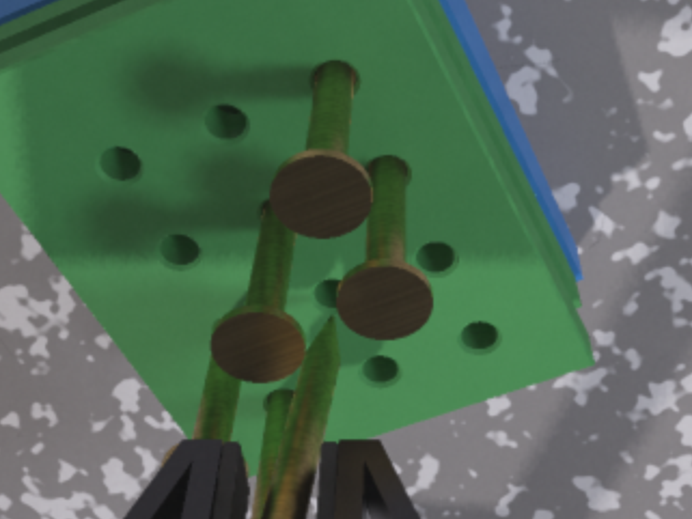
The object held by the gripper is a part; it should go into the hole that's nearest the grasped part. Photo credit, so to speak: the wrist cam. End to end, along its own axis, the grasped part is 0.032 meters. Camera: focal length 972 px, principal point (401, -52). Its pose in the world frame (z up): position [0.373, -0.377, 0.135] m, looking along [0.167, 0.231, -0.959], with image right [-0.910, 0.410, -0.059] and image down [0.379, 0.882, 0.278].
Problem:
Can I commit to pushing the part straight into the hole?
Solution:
No. Swing the part's tail end 7° right, pivoting on its tip. Then push it straight in.
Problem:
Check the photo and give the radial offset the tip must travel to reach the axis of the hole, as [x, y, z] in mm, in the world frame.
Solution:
[0.1, -0.1, 0.0]
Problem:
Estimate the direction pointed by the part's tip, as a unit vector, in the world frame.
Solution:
[-0.10, -0.10, -0.99]
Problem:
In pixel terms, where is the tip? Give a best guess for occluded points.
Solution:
(332, 317)
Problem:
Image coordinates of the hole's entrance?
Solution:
(332, 296)
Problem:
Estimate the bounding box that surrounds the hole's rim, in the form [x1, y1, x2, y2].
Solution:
[313, 281, 351, 311]
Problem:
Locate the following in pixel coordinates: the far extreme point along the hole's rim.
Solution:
(331, 311)
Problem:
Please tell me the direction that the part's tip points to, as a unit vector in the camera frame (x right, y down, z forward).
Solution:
[0.11, -0.40, 0.91]
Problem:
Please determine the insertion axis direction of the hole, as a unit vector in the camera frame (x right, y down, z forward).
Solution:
[0.00, -0.40, 0.92]
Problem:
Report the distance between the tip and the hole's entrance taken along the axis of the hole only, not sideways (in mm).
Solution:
3.5
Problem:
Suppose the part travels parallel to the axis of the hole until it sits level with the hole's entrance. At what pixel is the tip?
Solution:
(334, 296)
